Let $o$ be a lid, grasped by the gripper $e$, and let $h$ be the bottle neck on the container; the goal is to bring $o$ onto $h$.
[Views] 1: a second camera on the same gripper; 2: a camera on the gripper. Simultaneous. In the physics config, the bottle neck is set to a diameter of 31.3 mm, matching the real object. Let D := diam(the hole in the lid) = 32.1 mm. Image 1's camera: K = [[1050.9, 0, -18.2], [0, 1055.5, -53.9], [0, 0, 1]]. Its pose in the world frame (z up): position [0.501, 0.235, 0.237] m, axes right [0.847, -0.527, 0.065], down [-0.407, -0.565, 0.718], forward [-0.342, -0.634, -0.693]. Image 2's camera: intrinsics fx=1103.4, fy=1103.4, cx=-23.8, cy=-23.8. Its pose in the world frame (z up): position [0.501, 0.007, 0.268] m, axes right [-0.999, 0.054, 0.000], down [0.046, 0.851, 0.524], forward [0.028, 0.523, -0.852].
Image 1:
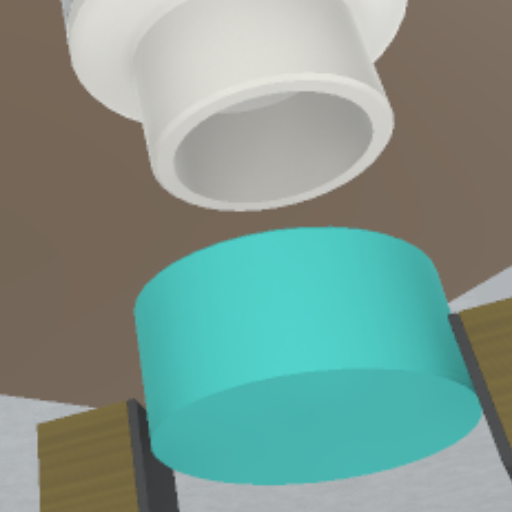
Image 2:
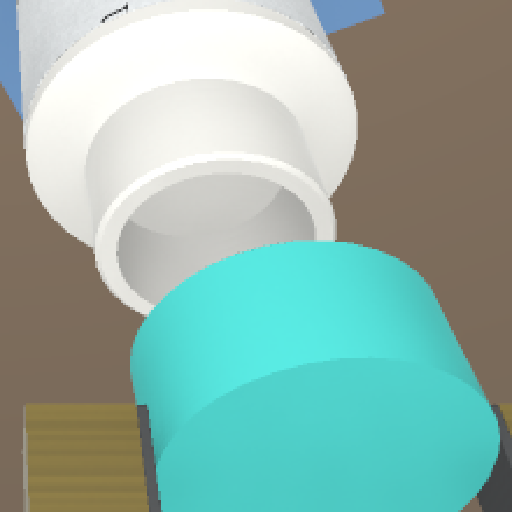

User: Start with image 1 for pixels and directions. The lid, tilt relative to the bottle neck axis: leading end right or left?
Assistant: right
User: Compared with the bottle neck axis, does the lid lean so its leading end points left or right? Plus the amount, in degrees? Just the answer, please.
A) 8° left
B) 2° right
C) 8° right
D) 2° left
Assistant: B
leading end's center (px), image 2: (283, 349)
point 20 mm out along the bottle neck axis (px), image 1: (316, 298)
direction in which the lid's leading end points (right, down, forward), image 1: [-0.02, -0.73, 0.69]
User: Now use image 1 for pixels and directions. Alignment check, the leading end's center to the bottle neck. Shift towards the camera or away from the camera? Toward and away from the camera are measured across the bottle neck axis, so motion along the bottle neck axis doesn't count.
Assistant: towards
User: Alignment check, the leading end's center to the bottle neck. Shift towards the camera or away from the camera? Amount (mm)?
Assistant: towards, 3 mm
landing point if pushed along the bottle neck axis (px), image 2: (250, 235)
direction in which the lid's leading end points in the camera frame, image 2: [-0.04, -0.53, 0.85]
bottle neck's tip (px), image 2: (215, 247)
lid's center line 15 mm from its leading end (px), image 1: (312, 429)
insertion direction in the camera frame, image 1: [-0.06, -0.72, 0.69]
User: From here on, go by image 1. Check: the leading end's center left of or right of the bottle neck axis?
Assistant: left
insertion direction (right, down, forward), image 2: [0.00, -0.52, 0.85]
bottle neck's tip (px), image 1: (272, 150)
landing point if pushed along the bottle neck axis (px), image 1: (246, 168)
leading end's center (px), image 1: (282, 299)
